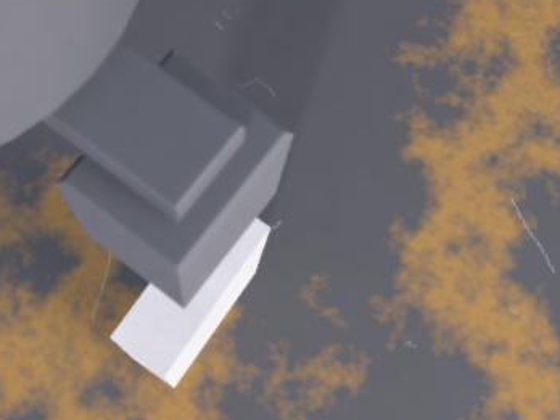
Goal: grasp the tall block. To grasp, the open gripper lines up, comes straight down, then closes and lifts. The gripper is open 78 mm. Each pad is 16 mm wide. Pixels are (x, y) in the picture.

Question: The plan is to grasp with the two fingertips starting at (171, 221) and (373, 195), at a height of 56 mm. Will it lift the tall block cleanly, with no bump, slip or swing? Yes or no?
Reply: No
